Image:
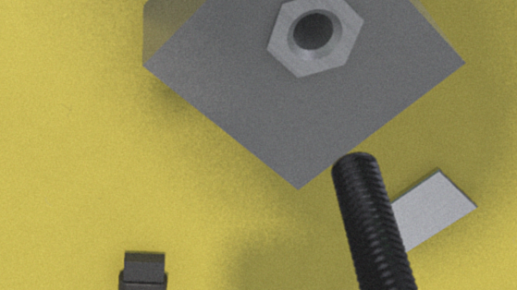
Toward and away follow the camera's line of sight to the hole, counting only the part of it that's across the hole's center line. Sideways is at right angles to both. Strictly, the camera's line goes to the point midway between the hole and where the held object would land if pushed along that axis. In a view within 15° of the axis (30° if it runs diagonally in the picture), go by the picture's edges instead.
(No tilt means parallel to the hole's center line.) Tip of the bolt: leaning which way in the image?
Right
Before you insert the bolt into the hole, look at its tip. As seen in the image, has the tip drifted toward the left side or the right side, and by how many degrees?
The right side, 3.9 degrees
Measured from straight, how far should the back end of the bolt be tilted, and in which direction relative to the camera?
7.4°, toward the camera
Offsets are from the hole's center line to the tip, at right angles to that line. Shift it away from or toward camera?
Toward
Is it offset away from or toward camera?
Away
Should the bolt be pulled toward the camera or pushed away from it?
pulled
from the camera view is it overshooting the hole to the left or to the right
to the left
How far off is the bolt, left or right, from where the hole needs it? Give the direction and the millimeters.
2.8 mm left
